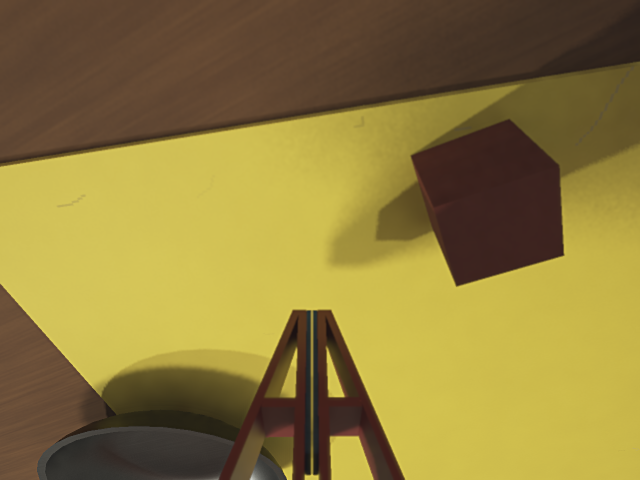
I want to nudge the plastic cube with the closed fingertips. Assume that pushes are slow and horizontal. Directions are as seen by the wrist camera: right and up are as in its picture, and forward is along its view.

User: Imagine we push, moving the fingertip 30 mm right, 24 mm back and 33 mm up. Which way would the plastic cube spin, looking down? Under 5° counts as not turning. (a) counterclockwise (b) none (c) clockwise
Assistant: c

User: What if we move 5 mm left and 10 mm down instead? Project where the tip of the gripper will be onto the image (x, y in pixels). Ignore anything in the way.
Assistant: [294, 359]
